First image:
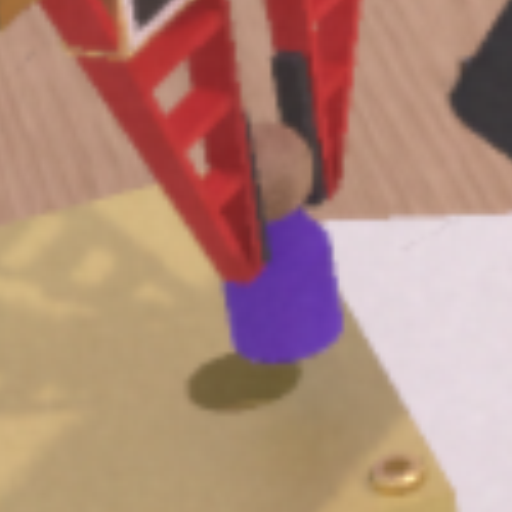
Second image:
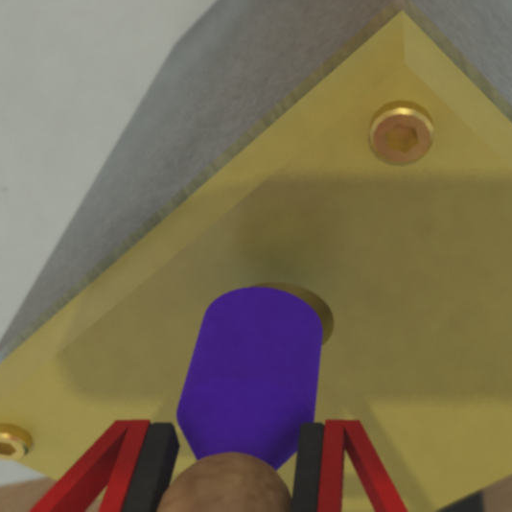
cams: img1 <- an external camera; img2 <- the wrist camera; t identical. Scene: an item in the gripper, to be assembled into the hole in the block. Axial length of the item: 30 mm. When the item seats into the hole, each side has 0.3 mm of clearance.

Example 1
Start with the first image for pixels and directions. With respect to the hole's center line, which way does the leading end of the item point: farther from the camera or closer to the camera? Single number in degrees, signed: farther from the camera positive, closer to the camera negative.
0.0
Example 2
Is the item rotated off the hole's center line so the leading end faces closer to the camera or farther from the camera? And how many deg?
0.0°
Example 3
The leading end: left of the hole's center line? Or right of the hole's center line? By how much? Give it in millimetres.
Right, 6.4 mm
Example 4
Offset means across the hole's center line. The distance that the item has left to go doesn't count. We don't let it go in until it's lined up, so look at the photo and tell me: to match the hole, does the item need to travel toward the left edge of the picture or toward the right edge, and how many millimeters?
Toward the left edge, 6.4 mm
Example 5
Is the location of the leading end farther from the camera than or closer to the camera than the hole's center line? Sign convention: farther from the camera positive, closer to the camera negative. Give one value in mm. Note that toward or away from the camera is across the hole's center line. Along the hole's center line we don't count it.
-3.9
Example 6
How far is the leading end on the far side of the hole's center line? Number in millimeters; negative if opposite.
-3.9
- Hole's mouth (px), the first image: (243, 380)
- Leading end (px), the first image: (288, 335)
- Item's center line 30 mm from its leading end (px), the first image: (255, 128)
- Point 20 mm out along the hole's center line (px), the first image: (221, 245)
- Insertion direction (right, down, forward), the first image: [0.07, 0.91, 0.40]
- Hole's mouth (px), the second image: (279, 321)
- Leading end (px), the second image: (263, 326)
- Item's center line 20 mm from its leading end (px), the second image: (233, 487)
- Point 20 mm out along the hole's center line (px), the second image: (256, 458)
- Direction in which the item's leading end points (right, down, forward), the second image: [0.00, -0.57, 0.82]
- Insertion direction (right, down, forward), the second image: [0.00, -0.57, 0.82]
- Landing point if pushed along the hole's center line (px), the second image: (272, 281)
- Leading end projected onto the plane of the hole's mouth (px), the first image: (296, 386)
